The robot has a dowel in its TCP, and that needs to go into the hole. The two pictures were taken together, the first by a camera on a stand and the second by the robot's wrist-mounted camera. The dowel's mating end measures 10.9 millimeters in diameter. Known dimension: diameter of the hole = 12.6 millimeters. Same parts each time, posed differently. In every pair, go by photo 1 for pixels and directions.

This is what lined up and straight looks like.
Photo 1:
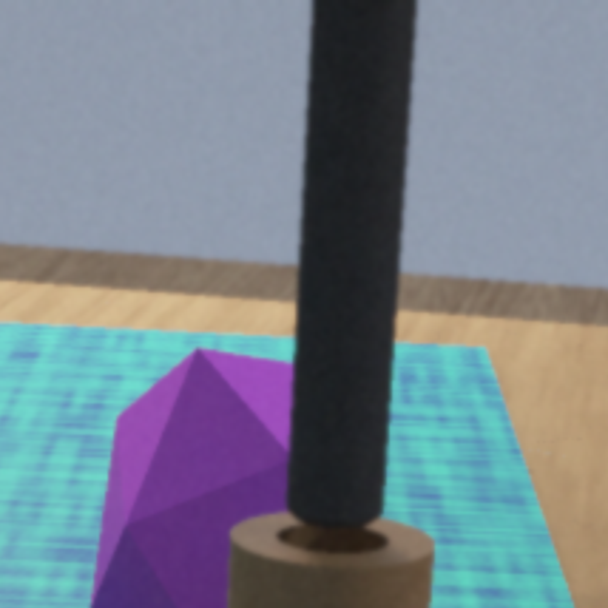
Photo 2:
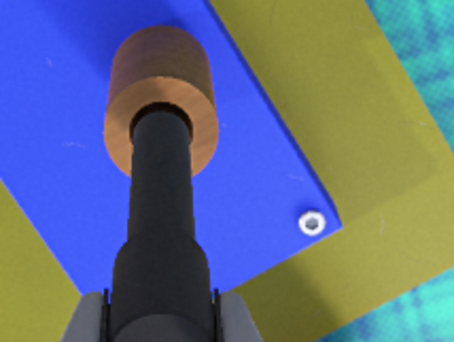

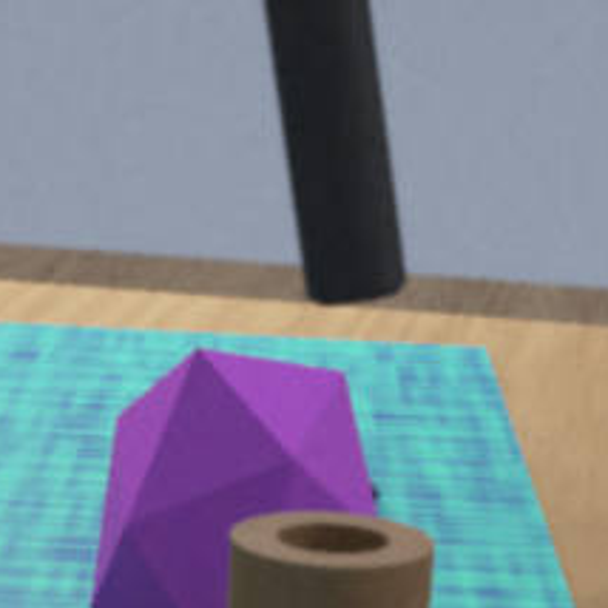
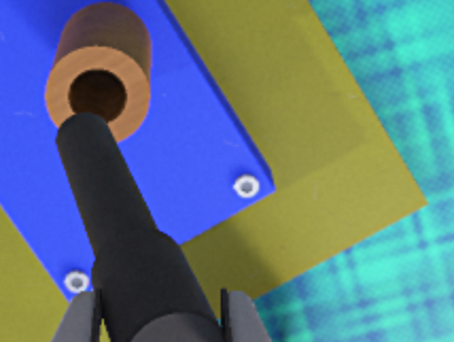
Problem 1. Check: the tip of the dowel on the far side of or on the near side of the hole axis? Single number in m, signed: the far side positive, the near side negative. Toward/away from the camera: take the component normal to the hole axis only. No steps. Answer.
-0.0012

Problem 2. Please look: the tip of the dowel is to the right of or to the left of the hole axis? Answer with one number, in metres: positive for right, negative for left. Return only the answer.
0.0012

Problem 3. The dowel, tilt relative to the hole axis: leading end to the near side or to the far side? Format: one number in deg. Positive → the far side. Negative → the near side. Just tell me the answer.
-4

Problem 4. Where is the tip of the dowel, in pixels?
(358, 298)

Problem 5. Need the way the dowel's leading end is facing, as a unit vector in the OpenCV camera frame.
[0.15, 0.94, 0.31]

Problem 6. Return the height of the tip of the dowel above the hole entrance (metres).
0.0265 m

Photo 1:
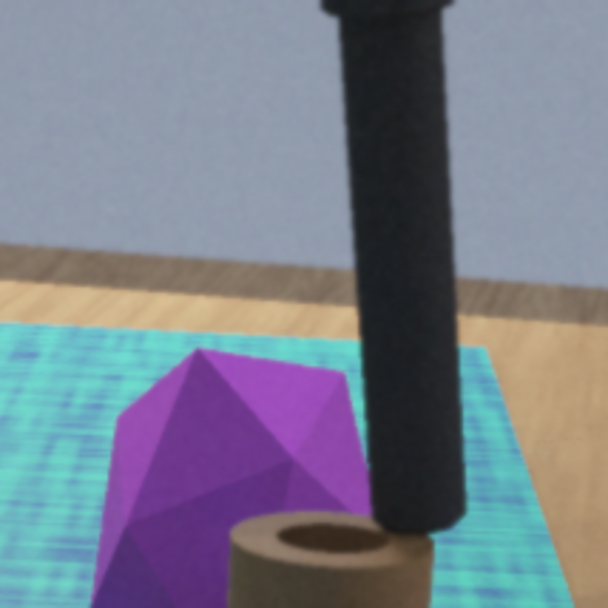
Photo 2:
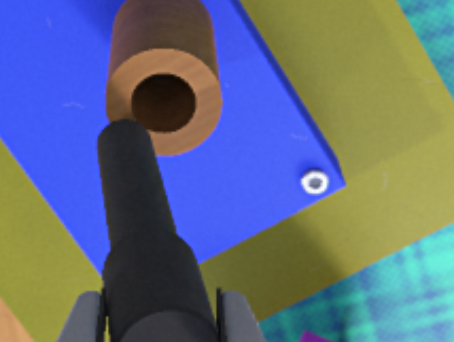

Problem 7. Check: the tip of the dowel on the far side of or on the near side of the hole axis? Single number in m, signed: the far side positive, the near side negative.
0.0060

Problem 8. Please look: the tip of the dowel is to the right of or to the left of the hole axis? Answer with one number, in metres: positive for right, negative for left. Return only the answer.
0.0095

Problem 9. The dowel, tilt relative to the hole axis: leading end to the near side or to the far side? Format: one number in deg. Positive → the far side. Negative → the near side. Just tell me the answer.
5

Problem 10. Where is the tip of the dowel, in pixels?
(419, 522)

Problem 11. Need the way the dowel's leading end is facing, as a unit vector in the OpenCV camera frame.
[0.08, 0.89, 0.44]

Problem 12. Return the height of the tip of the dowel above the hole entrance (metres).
0.0008 m

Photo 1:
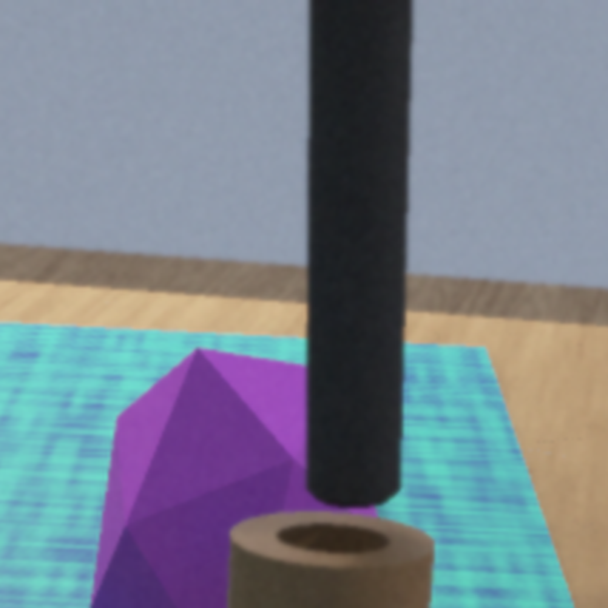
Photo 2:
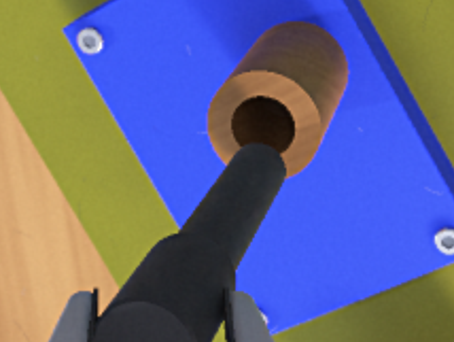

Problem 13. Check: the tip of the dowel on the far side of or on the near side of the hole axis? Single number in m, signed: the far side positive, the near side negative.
0.0072

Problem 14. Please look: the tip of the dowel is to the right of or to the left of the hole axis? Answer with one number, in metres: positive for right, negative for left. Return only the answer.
0.0020

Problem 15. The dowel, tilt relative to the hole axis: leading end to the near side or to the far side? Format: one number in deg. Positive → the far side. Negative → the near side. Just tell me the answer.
4

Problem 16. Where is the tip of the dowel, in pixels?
(352, 496)

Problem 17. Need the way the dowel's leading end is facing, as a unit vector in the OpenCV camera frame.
[0.00, 0.90, 0.44]

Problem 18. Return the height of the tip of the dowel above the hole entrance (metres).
0.0030 m
